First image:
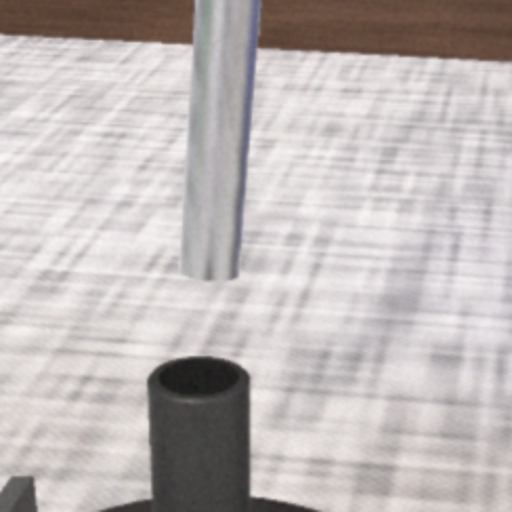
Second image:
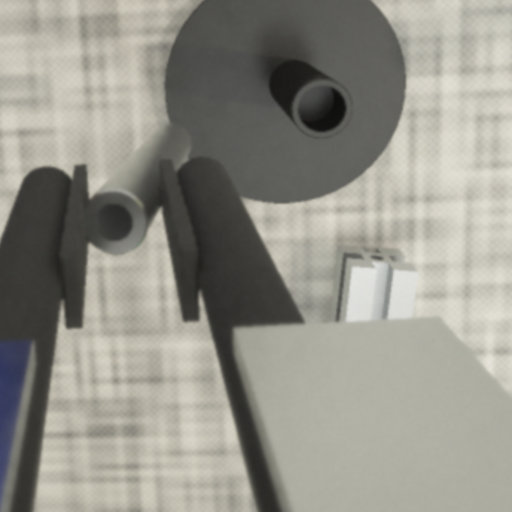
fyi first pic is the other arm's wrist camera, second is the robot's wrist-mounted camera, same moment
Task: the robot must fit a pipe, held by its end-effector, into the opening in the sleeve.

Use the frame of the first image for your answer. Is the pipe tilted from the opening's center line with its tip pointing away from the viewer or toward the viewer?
toward

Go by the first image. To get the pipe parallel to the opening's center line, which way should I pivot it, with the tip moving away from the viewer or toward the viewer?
away
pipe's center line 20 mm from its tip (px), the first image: (217, 160)
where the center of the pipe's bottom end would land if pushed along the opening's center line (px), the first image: (209, 276)
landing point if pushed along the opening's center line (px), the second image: (170, 142)
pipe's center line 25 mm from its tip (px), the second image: (158, 160)
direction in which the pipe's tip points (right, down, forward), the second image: [0.18, -0.13, 0.97]
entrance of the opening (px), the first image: (198, 377)
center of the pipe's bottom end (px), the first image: (209, 272)
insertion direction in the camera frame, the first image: [-0.02, 0.90, 0.44]

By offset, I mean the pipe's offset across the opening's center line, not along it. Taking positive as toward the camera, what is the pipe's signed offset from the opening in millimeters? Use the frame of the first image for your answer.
-39.7 mm

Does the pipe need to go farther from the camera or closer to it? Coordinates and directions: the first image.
Closer to the camera, by 39.7 mm.
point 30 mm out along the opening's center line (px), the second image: (349, 132)

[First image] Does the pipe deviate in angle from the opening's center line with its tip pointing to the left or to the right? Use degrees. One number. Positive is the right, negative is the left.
-5
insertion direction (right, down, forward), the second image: [0.07, -0.19, 0.98]
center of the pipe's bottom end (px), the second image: (170, 143)

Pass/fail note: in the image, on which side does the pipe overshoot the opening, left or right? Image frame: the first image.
Right

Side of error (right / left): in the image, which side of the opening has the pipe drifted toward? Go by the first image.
Right
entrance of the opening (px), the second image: (322, 109)
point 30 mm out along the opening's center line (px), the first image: (194, 188)
